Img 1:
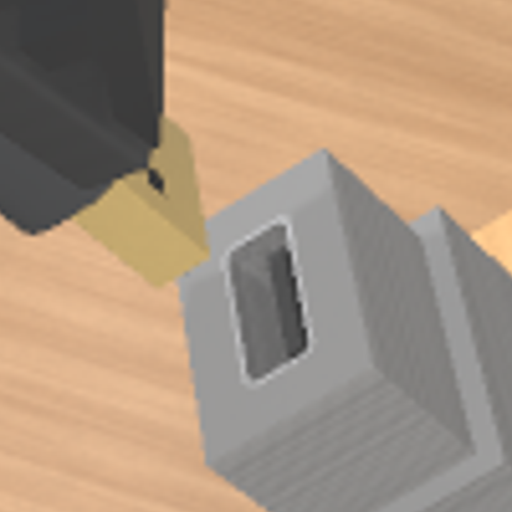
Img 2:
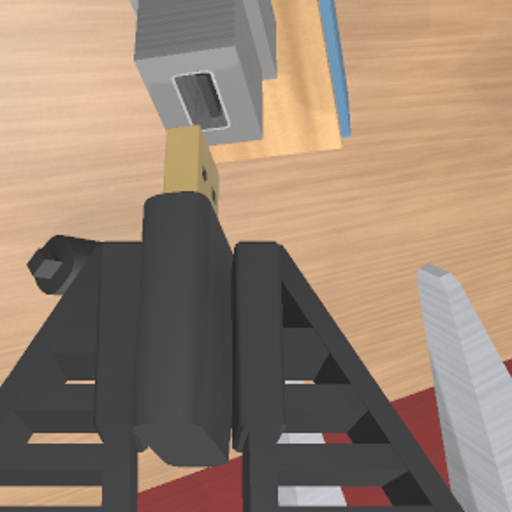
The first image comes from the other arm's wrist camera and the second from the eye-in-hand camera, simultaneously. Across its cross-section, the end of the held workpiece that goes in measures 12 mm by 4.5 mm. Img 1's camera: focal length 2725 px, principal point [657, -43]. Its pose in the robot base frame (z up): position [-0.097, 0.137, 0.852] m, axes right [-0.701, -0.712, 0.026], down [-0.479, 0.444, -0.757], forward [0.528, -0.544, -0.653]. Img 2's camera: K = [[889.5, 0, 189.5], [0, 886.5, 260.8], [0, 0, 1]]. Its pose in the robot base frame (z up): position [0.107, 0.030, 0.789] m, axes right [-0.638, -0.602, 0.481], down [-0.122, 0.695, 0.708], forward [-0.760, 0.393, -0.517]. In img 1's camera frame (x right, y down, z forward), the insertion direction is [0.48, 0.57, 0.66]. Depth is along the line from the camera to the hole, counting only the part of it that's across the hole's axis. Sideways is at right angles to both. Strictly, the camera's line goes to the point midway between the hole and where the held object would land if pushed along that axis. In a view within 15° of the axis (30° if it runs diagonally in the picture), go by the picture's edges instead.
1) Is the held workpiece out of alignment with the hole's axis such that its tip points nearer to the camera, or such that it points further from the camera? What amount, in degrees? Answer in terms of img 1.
0°

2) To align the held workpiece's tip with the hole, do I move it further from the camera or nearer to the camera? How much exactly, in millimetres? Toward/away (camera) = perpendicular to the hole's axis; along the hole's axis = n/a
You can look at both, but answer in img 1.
nearer, 2 mm

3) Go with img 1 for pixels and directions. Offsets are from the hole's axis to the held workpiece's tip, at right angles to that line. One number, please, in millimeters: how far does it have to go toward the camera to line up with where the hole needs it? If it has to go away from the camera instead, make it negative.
+2 mm

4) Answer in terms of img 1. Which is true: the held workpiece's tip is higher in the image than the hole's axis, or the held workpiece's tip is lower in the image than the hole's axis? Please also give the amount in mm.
higher, 1 mm

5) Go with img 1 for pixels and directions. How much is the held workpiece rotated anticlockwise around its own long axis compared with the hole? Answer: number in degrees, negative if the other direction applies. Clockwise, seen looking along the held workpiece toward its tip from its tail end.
0

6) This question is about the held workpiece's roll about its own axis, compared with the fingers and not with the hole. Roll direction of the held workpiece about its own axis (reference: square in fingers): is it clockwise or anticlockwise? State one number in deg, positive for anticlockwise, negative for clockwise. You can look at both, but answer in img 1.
14
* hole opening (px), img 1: [267, 300]
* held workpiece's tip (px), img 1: [175, 212]
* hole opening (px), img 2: [202, 102]
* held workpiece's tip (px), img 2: [193, 151]
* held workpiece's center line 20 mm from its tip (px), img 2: [189, 283]
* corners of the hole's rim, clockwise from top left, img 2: [173, 76], [209, 71], [228, 126], [195, 130]
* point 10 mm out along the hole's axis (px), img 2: [200, 160]
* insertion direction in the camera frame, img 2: [0.03, -0.88, 0.47]
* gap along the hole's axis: 10 mm
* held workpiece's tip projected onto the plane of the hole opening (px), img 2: [195, 94]
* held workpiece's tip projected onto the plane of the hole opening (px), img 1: [258, 283]

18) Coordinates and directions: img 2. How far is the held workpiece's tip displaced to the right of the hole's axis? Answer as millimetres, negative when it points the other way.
-1
